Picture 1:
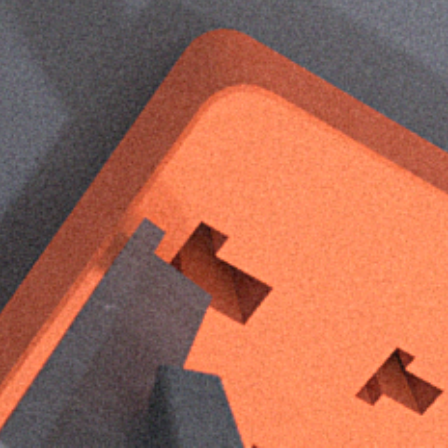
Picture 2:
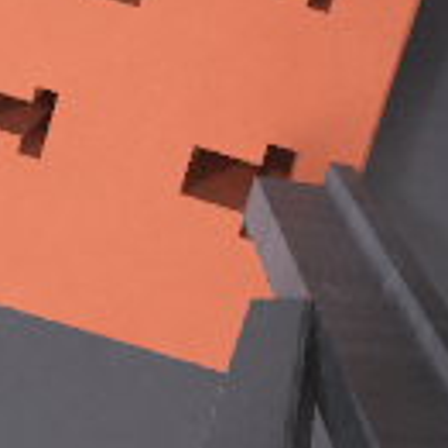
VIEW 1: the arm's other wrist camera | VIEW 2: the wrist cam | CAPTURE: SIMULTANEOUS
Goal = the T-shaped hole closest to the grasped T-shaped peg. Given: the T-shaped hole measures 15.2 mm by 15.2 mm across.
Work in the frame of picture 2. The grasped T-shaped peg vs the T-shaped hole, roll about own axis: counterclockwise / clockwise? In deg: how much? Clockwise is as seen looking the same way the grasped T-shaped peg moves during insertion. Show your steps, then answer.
Across its tip, its midline runs from (251, 195) to (334, 207)
Matched to the T-shaped hole, that would run from (251, 194) to (334, 207)
So it's rolled about 1° counterclockwise
Answer: Counterclockwise, 1°

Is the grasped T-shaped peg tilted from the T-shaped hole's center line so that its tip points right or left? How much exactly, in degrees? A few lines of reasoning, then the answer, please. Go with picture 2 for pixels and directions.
Tip at (293, 201)
50 mm back along its center line: (414, 440)
If it were straight, that would be at (249, 415)
The difference has a component of 169.0 px right
At about 10.25 px/mm, that's 169.0 / 10.25 = 16.5 mm
Its back end leans asin(16.5 / 50) = 19° that way, so its tip points left
Answer: Left, 19°
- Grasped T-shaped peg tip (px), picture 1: (160, 281)
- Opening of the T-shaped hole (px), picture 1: (215, 283)
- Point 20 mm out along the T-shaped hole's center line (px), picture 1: (234, 374)
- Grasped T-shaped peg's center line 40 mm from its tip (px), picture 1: (77, 434)
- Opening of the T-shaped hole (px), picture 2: (235, 184)
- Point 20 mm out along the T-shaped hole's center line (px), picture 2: (214, 245)
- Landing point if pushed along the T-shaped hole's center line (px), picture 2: (296, 190)
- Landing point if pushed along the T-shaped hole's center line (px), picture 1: (158, 265)

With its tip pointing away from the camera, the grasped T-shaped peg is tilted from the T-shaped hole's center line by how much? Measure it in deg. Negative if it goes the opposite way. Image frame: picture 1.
12

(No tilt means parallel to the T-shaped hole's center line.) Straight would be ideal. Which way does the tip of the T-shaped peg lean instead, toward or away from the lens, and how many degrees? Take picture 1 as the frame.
Away from the lens, 12°
